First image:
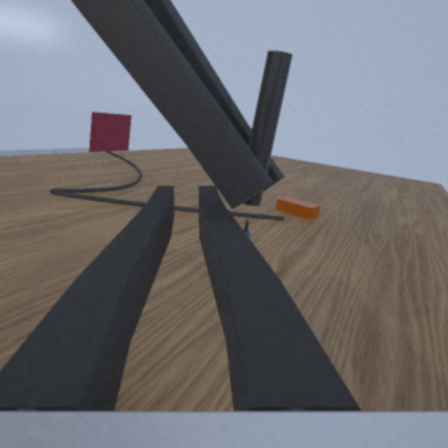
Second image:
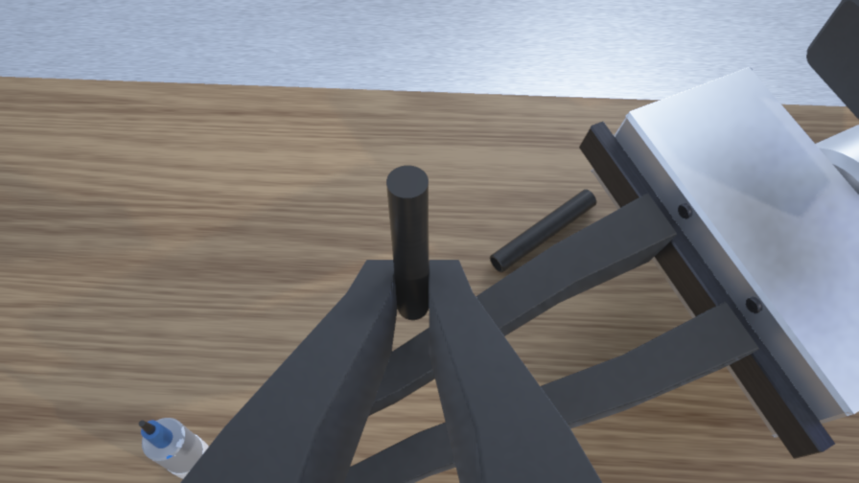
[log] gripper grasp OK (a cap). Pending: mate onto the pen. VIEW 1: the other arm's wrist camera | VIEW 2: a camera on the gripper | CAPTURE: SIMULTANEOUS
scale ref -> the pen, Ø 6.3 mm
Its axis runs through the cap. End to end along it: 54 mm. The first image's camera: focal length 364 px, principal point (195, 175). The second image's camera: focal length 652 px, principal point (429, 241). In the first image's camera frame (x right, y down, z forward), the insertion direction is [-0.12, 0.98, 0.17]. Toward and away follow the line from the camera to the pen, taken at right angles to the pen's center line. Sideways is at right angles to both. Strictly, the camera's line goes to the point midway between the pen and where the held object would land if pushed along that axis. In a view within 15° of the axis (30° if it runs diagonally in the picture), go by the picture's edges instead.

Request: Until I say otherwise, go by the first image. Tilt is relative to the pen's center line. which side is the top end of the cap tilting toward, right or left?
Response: right

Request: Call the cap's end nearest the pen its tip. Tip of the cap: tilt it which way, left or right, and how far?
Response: 3° to the right

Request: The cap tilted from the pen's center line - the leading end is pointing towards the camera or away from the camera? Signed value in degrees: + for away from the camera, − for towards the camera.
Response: +1

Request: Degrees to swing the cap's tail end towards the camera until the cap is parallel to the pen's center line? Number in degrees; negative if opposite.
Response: -1

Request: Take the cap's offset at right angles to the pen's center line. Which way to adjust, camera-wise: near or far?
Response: Far.

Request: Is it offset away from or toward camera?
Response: Toward

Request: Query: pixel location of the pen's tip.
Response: (247, 220)

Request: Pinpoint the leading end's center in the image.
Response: (248, 202)

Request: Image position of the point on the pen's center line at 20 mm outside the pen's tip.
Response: (252, 188)

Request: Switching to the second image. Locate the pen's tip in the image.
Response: (141, 423)

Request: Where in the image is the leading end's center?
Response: (413, 306)

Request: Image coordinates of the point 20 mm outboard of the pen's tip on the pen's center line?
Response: (113, 402)

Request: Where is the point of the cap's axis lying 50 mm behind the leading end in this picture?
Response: (407, 192)

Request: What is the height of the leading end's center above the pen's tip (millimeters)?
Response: 30.0 mm

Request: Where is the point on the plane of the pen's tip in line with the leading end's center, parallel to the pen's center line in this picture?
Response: (415, 347)

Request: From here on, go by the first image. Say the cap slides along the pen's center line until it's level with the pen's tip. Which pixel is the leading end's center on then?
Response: (237, 278)
